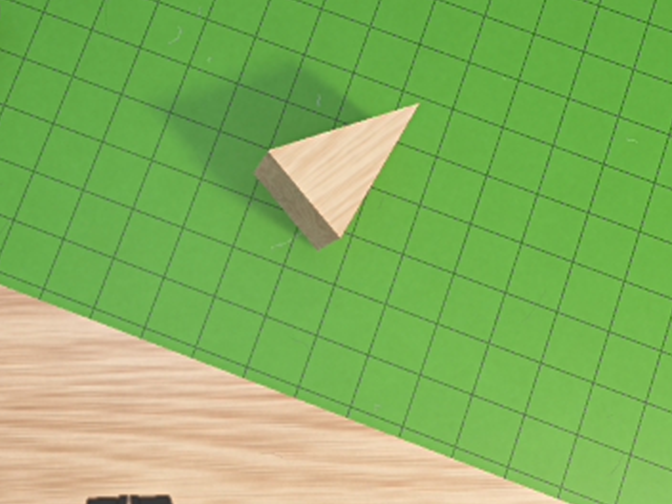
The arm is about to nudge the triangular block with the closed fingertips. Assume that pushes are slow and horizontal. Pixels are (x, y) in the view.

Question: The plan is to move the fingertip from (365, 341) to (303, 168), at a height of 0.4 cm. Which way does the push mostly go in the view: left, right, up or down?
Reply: up

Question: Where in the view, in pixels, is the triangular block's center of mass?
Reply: (330, 174)

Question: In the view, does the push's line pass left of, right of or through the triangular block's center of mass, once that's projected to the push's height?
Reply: Left of it

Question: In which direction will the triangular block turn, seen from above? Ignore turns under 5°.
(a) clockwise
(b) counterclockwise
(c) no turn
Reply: a
